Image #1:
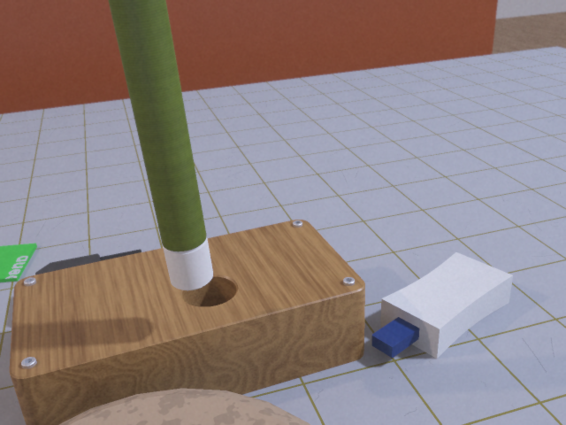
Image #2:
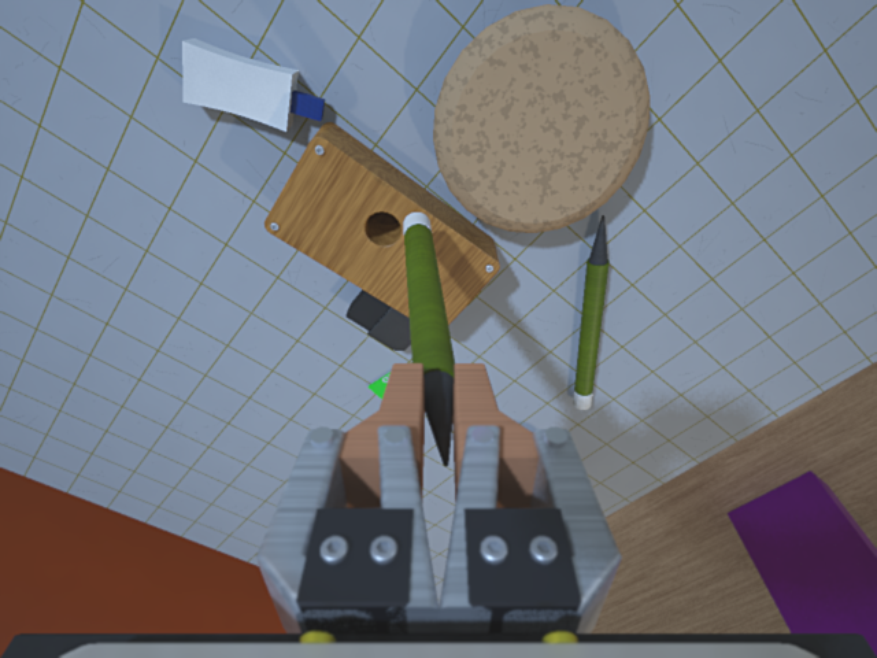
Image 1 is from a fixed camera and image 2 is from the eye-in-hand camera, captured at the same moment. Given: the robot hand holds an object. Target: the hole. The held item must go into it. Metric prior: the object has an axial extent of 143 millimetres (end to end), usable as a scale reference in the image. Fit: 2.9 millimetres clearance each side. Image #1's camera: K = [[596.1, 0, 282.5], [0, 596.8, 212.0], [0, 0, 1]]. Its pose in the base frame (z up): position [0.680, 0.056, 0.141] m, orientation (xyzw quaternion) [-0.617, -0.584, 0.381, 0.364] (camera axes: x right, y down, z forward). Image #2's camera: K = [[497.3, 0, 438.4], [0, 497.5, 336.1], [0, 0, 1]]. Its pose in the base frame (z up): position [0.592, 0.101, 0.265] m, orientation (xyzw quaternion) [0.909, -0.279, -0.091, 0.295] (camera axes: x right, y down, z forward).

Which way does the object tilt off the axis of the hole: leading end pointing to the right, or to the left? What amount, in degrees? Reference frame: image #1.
right, 3°
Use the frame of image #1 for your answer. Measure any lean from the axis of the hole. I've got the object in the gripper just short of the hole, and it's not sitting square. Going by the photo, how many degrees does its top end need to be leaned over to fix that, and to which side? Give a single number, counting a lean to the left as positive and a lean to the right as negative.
-3°
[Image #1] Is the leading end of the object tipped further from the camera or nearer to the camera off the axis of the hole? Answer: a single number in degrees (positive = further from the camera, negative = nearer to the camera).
+4
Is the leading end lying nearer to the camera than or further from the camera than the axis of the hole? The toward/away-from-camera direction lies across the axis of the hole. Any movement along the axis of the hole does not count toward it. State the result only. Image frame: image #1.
nearer
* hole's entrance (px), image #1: (209, 289)
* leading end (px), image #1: (192, 279)
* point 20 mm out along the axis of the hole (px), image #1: (203, 238)
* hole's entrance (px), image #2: (382, 229)
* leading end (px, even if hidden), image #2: (416, 224)
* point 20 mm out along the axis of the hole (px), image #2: (379, 247)
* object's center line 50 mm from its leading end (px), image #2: (423, 275)
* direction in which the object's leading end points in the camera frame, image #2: [-0.08, -0.58, 0.81]
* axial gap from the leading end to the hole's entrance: 17.8 mm
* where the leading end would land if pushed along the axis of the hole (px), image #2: (418, 209)
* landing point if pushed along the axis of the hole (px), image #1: (198, 328)
